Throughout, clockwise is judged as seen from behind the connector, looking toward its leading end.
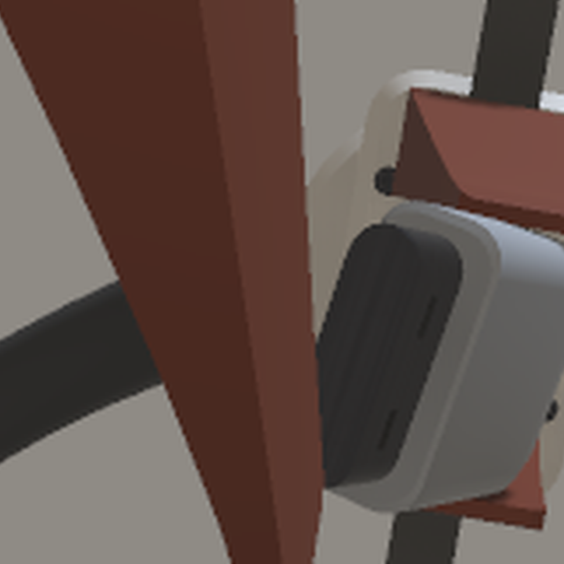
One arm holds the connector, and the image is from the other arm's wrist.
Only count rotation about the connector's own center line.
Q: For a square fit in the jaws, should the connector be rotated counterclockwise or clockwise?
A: Clockwise
